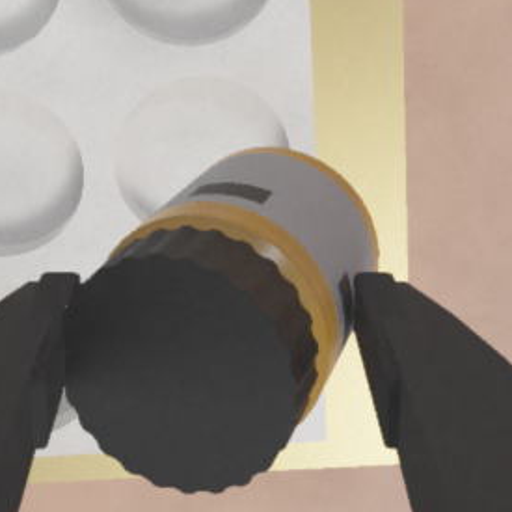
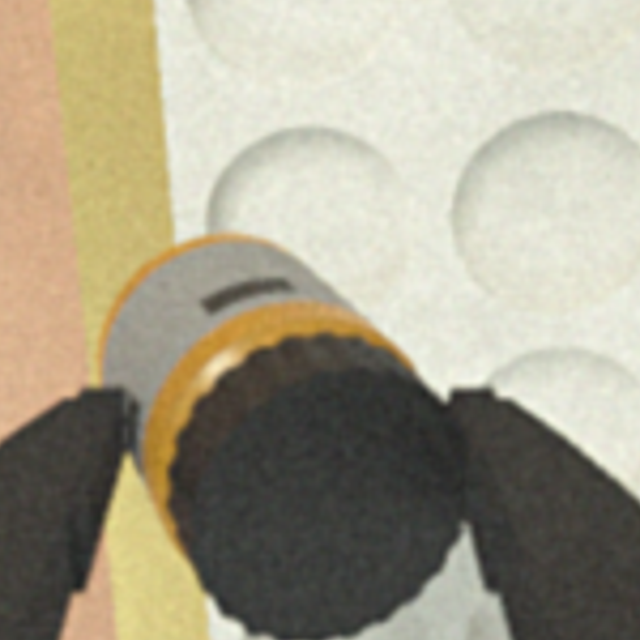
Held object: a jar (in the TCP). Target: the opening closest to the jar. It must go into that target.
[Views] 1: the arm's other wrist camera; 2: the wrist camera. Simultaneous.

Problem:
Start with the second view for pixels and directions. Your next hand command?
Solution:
Swing the jar's back end 20° left, pivoting on its leading end. Shift the jar 16.6 mm right and 3.7 mm towards the camera. Then slide it straight in.
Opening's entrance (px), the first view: (202, 162)
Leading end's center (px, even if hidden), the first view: (279, 242)
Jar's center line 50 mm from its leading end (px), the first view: (187, 358)
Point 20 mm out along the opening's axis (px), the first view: (200, 188)
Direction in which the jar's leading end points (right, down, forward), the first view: [0.34, -0.21, 0.92]
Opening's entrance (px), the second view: (309, 229)
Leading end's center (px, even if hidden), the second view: (215, 345)
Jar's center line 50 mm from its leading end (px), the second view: (320, 486)
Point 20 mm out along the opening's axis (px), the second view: (310, 258)
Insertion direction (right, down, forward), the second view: [0.00, -0.23, 0.97]
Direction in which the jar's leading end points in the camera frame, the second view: [-0.34, -0.23, 0.91]
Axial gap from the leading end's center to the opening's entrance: 59.2 mm
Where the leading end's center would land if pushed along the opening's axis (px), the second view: (232, 240)
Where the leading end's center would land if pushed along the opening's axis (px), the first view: (267, 152)
